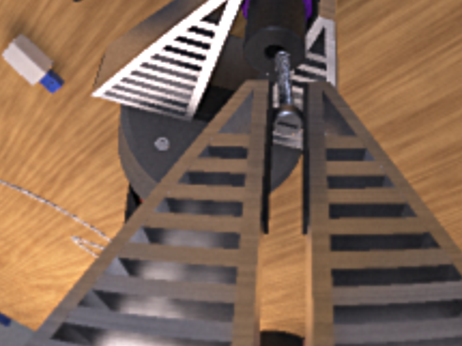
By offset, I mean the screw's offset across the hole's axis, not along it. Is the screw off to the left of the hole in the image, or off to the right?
It's off to the right.
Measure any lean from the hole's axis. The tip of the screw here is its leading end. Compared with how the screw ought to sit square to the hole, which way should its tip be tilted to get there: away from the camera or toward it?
Toward it
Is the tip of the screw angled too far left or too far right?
Too far left
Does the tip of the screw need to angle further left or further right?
Further right
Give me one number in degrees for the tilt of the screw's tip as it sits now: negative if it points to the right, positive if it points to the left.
+3°
